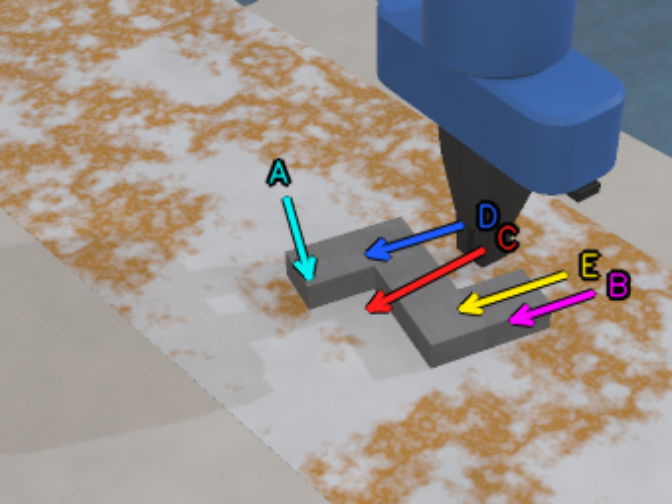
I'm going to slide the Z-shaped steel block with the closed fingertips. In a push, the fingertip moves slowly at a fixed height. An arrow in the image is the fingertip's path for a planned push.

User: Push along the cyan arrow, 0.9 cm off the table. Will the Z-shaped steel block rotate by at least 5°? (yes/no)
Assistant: yes
